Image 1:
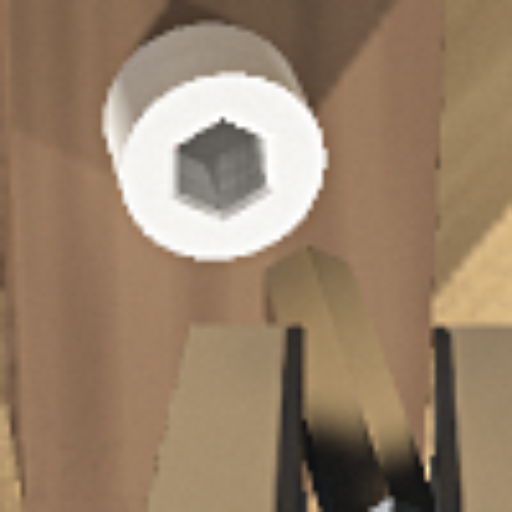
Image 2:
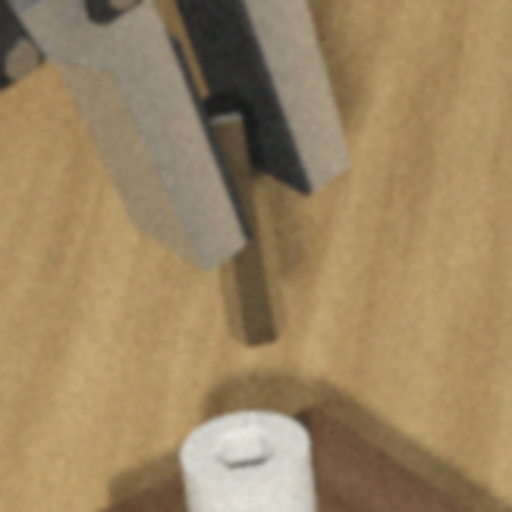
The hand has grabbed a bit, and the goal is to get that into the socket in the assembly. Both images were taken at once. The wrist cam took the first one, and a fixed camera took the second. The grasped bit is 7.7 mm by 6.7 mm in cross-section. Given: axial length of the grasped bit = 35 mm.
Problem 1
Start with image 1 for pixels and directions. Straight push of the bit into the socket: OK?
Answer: Not yet. Swing the bit's tail end 2° right, pivoting on its tip. Shift the bit 2.6 mm left and 2.6 mm towards the camera. Then push it straight in.
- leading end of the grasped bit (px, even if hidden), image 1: (305, 285)
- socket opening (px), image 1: (223, 168)
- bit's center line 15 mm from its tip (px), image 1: (339, 390)
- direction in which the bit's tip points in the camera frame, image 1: [-0.18, -0.43, 0.88]
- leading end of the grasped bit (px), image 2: (259, 332)
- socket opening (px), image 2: (244, 448)
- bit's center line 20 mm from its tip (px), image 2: (238, 203)
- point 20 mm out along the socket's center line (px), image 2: (228, 321)
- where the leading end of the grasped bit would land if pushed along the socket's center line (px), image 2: (272, 443)
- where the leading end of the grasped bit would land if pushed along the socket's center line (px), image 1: (263, 182)
